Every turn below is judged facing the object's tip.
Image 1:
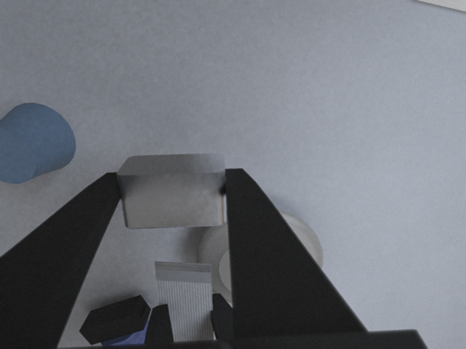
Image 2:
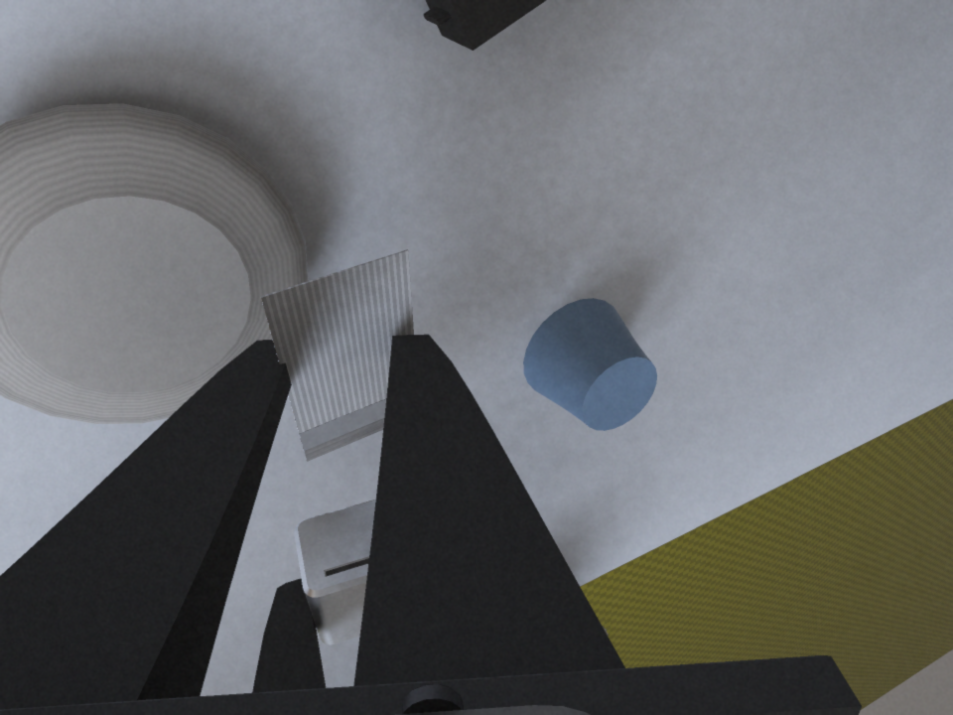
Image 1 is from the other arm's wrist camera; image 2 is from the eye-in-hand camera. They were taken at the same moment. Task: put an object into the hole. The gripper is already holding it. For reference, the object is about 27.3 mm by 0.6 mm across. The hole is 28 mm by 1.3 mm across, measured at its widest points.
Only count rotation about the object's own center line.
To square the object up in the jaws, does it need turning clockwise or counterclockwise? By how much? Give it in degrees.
counterclockwise, 26°
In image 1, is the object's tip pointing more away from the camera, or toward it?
toward
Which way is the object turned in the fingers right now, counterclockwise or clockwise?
clockwise
